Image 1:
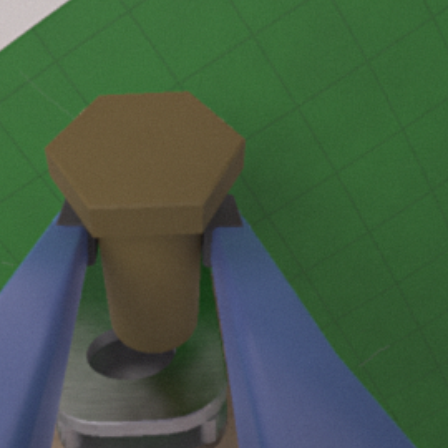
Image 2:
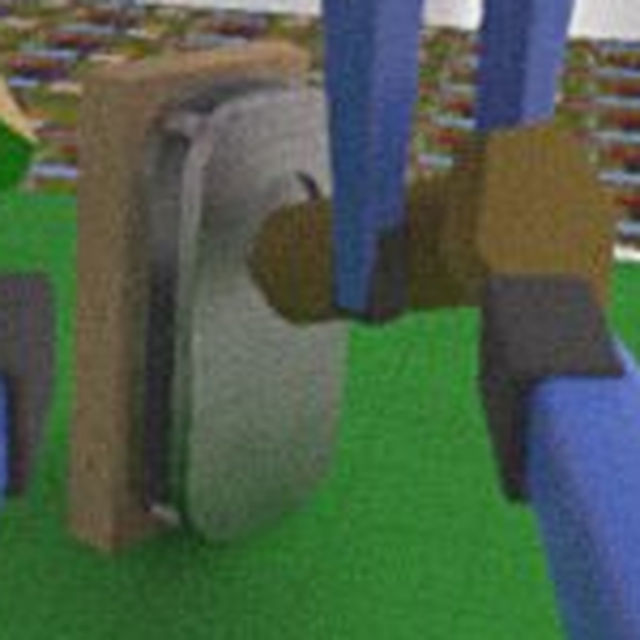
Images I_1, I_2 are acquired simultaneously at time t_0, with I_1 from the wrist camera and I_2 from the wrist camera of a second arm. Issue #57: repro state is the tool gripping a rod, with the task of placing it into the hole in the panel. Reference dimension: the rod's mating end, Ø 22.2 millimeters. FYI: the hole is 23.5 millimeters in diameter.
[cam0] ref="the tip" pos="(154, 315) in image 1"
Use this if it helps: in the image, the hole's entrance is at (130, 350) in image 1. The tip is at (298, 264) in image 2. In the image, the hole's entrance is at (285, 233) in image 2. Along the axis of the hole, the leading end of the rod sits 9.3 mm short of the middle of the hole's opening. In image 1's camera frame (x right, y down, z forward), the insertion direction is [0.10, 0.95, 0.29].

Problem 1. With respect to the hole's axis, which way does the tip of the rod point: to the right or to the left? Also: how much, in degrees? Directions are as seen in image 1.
left, 1°
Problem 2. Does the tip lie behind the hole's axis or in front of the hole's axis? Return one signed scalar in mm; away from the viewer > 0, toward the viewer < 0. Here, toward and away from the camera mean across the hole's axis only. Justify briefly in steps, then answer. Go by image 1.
Image 1: tip at (154, 315), hole at (130, 350)
Image 2: tip at (298, 264), hole at (285, 233)
Let g be the gap along the axis, d the offset away from image 1's camera, and s the offset to the right in image 1
s ≈ 7.0 mm
In image 1 it looks 8.2 mm out along the axis: 0.78 g + 0.62 d - 0.02 s = 8.2
In image 2 it looks 4.7 mm across the axis (down is positive): 0.89 d + 0.45 s = 4.7
Solving: g = 9.3 mm, d = 1.7 mm
Answer: 1.7
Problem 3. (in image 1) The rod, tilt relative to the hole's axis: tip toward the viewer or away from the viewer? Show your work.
If it were straight, the rod would be seen about 55° from end-on
It's seen about 34° from end-on
Its tail end leans 55 - 34 = 21° toward the viewer, so its tip points away from the viewer
Answer: away
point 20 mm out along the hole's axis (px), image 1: (122, 287)
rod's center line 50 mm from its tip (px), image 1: (146, 171)
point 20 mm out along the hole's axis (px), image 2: (369, 259)
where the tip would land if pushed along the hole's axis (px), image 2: (260, 251)
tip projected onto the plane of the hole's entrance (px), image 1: (157, 343)
